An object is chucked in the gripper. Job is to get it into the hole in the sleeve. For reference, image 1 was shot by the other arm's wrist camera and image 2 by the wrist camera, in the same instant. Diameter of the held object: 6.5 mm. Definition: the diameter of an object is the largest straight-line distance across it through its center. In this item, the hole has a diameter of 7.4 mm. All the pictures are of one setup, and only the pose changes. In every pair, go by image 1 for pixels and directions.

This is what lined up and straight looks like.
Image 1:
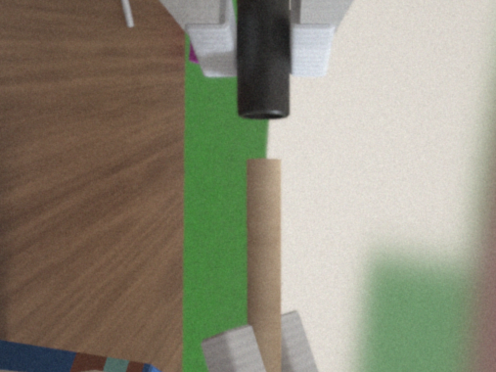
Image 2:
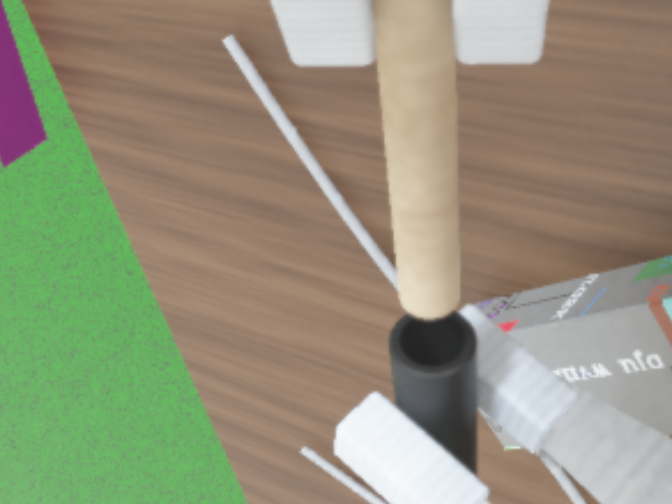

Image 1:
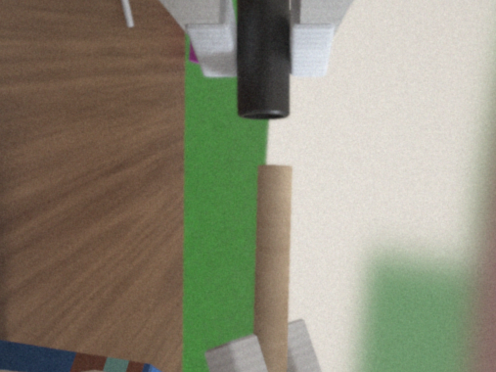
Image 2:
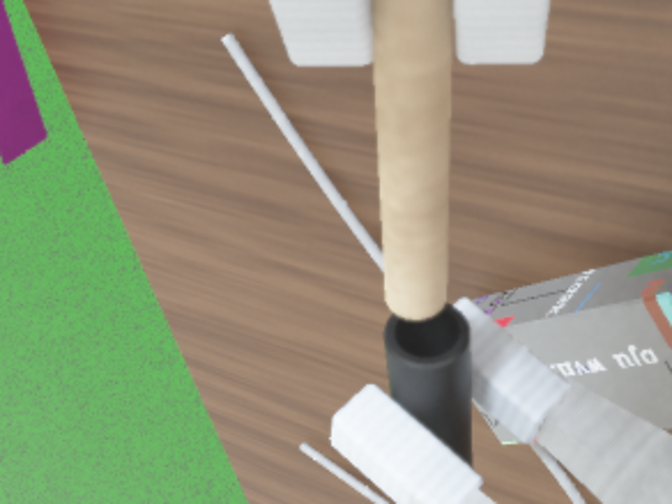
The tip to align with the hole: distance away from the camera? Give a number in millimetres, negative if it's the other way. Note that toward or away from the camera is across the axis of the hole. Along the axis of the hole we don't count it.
0.9

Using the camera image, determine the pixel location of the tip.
[275, 166]

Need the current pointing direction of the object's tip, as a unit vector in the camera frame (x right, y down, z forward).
[0.03, -1.00, -0.02]

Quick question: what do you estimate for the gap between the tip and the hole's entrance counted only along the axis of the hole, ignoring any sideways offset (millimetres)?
9.2

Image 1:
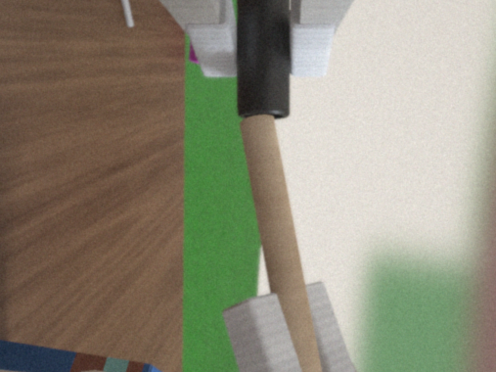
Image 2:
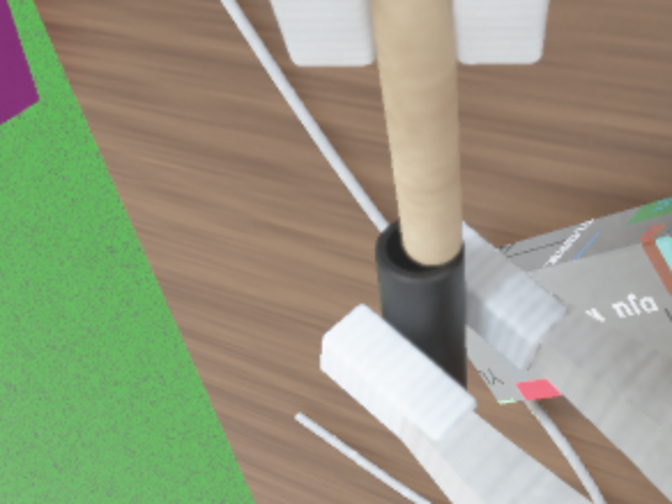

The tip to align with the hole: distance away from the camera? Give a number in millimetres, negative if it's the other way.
0.9

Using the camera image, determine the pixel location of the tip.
[256, 120]

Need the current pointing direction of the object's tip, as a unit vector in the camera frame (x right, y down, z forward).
[-0.18, -0.98, 0.11]

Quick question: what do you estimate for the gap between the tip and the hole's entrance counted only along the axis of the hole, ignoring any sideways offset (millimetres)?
0.9

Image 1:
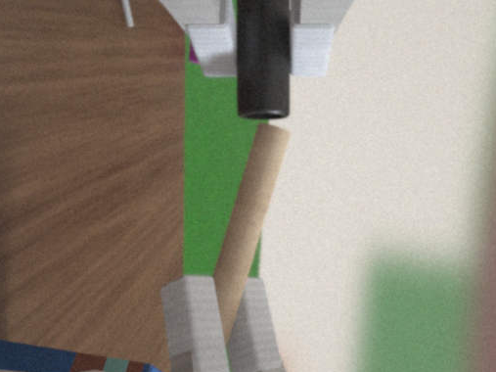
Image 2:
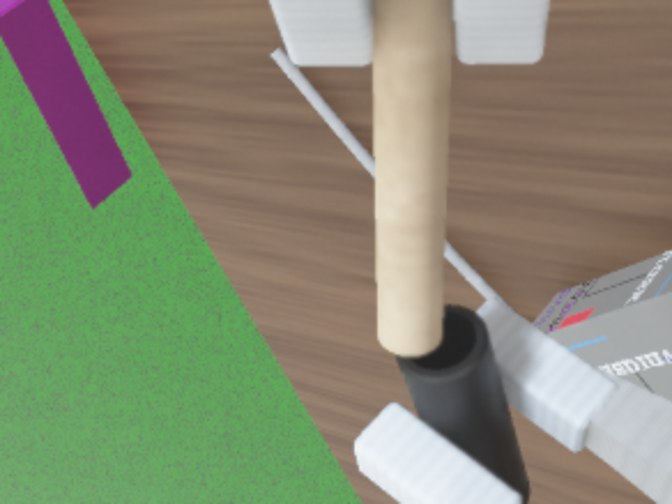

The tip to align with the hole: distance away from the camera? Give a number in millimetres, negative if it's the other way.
-1.9

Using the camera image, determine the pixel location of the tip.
[274, 128]

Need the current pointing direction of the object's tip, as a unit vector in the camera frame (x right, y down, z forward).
[0.29, -0.96, -0.01]

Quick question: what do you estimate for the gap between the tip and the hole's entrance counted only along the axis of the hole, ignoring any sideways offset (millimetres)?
1.9

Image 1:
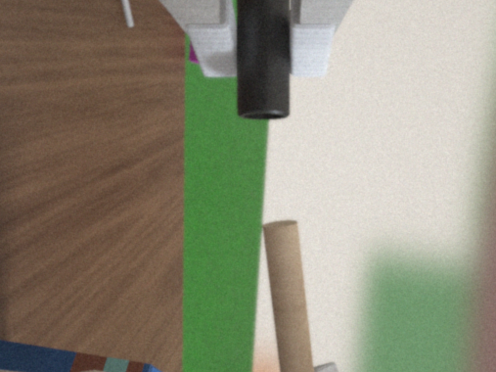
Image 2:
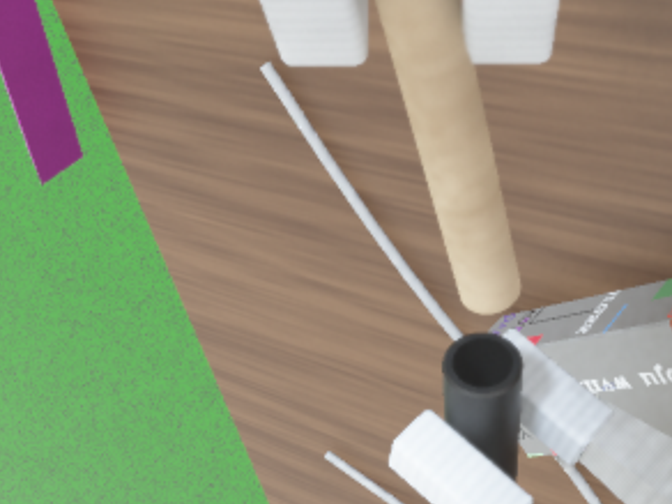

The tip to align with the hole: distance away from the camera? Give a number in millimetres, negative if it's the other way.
3.7

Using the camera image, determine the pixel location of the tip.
[279, 223]

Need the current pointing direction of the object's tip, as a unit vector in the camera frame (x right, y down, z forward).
[-0.11, -0.98, -0.16]

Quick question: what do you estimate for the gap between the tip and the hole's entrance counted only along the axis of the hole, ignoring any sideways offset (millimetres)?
19.7

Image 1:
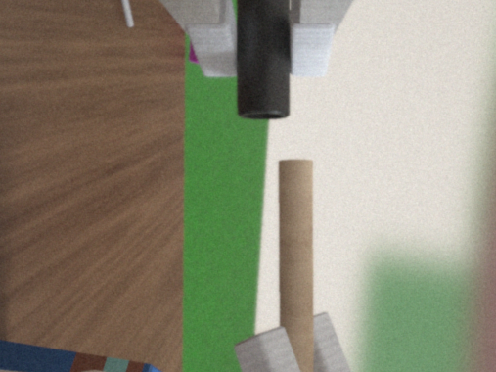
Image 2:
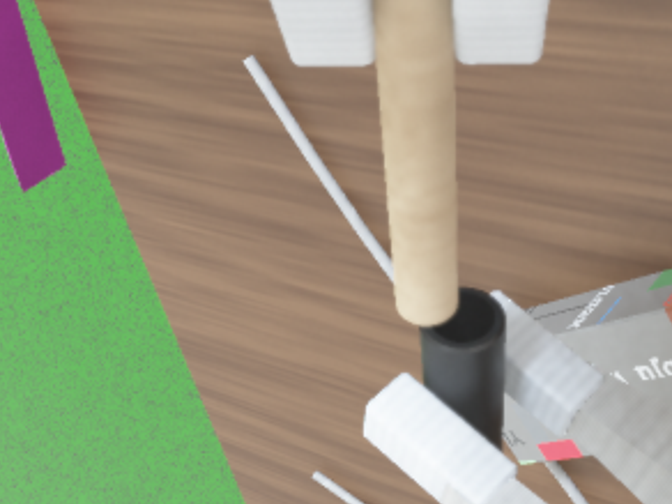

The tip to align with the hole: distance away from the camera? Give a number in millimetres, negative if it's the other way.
0.4

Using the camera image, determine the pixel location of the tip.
[295, 160]

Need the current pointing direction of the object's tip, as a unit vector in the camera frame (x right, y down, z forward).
[0.00, -1.00, -0.03]

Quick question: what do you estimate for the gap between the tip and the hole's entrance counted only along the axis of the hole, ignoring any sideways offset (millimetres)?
8.1
